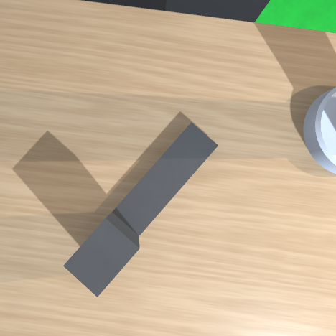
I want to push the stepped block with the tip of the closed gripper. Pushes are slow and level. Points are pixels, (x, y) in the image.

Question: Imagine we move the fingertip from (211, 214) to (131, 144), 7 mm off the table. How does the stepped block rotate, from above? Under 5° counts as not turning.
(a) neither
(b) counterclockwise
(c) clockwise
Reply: b
